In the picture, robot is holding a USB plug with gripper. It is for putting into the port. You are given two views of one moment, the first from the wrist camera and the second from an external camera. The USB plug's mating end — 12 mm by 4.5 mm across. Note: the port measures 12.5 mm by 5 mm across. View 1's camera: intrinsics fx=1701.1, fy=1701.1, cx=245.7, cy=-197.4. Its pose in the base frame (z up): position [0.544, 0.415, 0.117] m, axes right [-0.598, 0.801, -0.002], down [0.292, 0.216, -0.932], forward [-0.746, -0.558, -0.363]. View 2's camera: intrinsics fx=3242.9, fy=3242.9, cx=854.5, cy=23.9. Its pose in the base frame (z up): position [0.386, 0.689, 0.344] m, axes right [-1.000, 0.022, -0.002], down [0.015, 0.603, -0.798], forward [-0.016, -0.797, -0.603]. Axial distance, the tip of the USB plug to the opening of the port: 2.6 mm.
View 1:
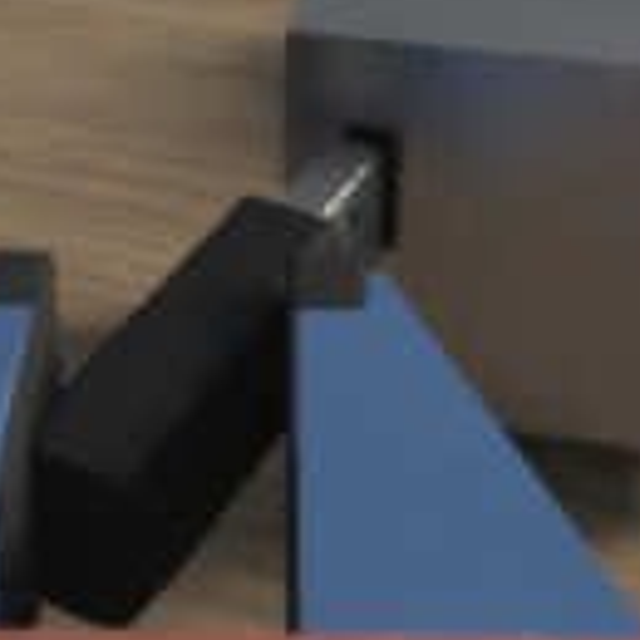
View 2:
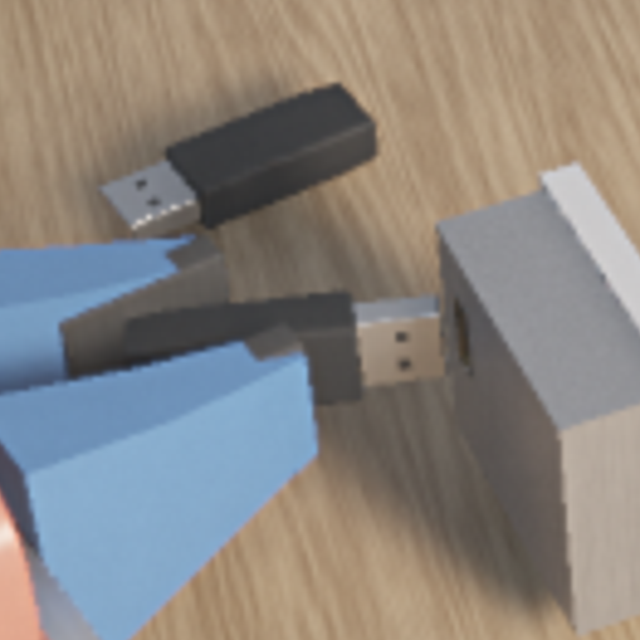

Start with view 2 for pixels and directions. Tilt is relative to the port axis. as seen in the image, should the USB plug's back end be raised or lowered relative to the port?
it should be lowered.

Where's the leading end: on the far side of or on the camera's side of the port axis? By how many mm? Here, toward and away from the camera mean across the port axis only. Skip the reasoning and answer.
0 mm

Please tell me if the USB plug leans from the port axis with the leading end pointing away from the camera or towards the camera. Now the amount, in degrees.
towards, 13.3°

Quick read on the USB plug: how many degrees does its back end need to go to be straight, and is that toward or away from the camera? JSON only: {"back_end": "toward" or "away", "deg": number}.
{"back_end": "toward", "deg": 13.3}

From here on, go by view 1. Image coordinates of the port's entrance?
[371, 188]

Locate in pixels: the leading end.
[356, 201]

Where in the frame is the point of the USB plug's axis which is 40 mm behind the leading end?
[101, 503]

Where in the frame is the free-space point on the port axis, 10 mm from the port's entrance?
[354, 256]

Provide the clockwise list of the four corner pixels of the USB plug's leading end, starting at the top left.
[334, 135], [381, 149], [378, 265], [332, 250]

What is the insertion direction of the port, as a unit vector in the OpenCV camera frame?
[0.20, -0.36, 0.91]

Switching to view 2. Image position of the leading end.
[443, 335]

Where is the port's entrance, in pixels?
[462, 335]

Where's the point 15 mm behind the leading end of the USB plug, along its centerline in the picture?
[336, 347]

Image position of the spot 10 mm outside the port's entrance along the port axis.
[396, 357]

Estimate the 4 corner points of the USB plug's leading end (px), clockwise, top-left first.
[438, 293], [446, 355], [447, 377], [440, 314]

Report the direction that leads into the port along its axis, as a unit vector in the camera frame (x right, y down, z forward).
[0.90, -0.27, 0.35]

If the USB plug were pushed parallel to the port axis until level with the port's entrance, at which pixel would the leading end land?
[460, 330]

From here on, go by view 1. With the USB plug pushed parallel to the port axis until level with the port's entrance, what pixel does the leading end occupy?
[360, 184]

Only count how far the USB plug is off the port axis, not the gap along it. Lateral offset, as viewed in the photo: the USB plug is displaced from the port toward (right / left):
Left

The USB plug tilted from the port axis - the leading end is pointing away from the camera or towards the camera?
towards
